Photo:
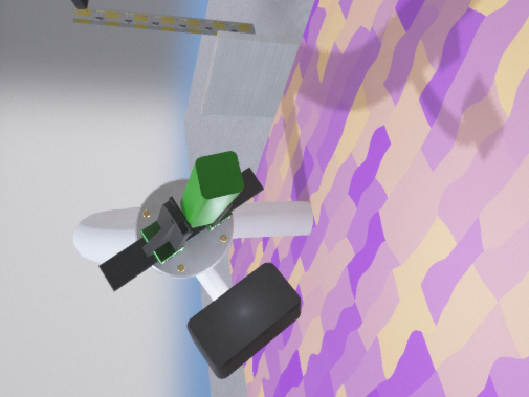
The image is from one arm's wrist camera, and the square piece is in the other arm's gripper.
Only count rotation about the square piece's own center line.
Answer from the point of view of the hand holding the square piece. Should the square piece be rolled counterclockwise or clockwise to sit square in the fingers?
clockwise
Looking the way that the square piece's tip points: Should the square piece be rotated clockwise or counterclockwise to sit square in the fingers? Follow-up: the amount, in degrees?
21° clockwise
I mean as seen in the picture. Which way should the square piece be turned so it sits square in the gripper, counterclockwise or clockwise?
counterclockwise
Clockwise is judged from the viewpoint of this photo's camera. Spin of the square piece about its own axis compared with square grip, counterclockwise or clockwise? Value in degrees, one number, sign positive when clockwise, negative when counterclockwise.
+21
